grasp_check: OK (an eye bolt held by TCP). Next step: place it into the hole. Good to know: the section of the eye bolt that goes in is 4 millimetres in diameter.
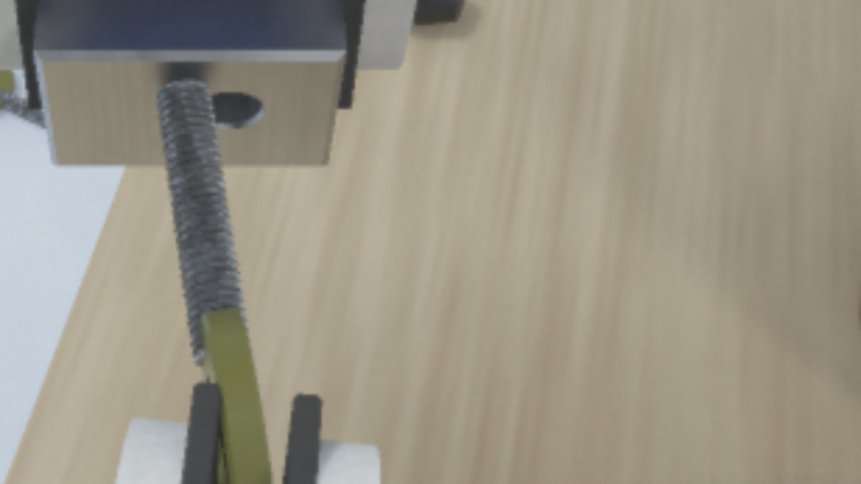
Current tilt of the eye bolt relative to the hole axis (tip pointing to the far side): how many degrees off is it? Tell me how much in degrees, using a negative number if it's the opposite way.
-8
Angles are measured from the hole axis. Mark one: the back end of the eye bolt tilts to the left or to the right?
right
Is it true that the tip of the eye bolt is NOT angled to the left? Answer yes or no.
no
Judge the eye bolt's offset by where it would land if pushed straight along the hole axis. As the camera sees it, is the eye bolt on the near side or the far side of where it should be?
the near side
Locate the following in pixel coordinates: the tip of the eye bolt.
(182, 91)
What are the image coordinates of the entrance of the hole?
(229, 110)
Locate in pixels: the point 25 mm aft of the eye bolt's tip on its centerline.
(238, 456)
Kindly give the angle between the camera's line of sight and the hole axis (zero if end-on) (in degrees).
58°
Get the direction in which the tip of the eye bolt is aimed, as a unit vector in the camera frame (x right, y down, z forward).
[-0.14, -0.87, 0.48]
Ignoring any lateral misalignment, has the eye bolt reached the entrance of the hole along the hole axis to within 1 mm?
yes
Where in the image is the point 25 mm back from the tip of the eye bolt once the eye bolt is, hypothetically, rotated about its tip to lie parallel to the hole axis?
(180, 445)
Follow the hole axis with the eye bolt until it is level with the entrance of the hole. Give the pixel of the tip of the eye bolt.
(182, 85)
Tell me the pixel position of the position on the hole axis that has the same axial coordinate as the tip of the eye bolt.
(229, 116)
